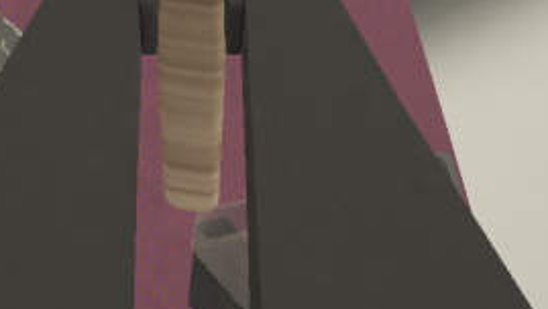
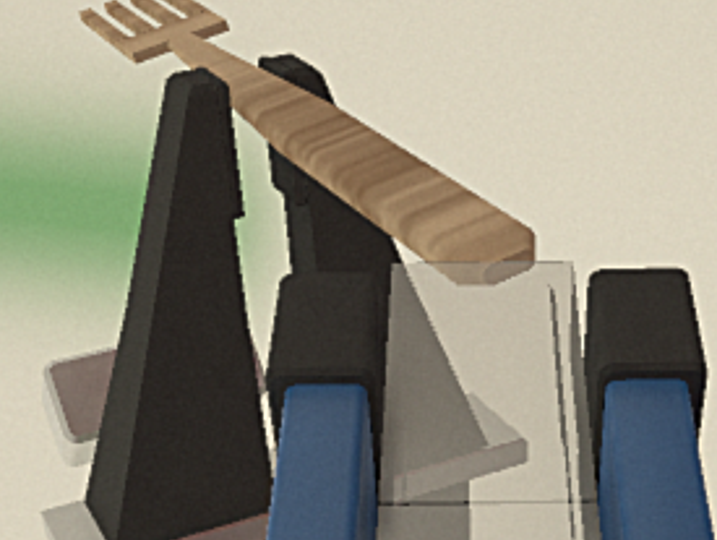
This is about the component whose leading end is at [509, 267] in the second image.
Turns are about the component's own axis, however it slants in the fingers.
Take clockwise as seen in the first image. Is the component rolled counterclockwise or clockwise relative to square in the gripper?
Clockwise
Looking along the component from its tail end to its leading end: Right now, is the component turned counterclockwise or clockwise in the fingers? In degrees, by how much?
Clockwise, 10°
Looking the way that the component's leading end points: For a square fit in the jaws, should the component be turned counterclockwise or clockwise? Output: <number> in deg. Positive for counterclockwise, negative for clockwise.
10
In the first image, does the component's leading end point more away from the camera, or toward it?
Away
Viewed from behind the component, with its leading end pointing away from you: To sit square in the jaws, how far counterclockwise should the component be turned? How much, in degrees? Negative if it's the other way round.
10
